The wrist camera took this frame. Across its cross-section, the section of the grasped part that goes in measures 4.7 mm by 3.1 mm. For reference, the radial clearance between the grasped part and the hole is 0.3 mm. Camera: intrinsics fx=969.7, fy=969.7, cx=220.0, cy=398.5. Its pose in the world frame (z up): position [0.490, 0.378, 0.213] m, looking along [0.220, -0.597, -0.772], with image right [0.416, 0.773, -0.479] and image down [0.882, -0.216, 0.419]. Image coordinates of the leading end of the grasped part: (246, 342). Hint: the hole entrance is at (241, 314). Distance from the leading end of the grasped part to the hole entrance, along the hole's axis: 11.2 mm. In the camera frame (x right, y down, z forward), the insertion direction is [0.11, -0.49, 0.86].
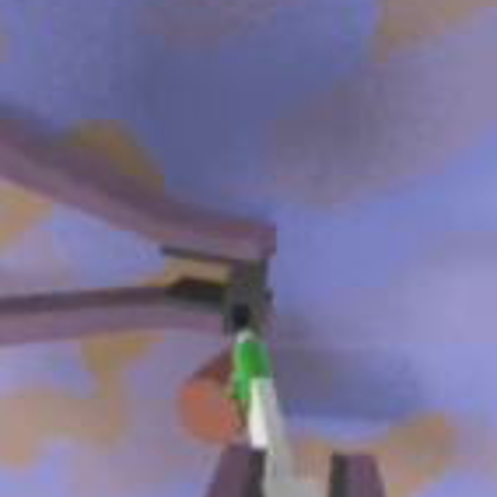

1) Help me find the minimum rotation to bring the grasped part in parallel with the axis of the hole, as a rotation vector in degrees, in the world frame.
[9, -5, 0]
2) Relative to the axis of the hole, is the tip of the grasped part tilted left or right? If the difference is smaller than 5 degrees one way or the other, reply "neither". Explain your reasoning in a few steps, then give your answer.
Tip at (246, 342)
30 mm back along its center line: (265, 425)
If it were straight, that would be at (229, 424)
The difference has a component of 34.8 px right
At about 6.22 px/mm, that's 34.8 / 6.22 = 5.6 mm
Its rear end leans asin(5.6 / 30) = 11° that way, so its tip points left
Answer: left
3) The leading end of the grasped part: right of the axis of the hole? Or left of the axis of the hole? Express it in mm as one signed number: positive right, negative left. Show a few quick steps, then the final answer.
Tip at (246, 342), hole at (241, 314)
Gap along the axis ≈ 11.2 mm
Pushed straight in, it lands at (251, 317)
Its miss has a component of 10.5 px right
Scale that way ≈ 5.07 px/mm
Offset = 10.5 / 5.07 = 2.1 mm
Answer: +2.1
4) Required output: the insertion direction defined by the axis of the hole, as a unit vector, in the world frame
[-0.20, -0.32, -0.93]
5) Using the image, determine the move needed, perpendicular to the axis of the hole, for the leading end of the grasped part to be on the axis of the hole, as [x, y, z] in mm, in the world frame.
[-1.3, -1.4, 0.8]
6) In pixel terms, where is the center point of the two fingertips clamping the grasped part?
(296, 486)
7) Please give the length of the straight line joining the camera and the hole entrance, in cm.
19.2 cm
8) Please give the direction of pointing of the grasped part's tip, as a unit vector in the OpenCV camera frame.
[-0.08, -0.50, 0.86]
